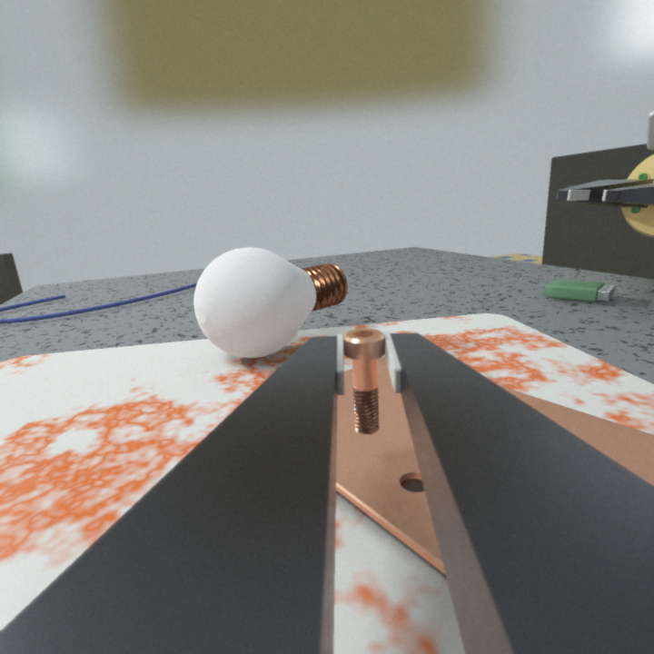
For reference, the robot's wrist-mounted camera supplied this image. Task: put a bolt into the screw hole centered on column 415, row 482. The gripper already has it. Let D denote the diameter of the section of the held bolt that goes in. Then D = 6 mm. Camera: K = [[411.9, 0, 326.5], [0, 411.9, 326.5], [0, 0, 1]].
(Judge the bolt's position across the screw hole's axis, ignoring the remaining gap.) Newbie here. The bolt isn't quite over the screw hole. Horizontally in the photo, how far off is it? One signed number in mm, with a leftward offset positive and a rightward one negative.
+11 mm
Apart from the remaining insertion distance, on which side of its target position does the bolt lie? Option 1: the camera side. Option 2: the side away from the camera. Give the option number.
2
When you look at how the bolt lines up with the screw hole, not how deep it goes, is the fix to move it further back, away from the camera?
No
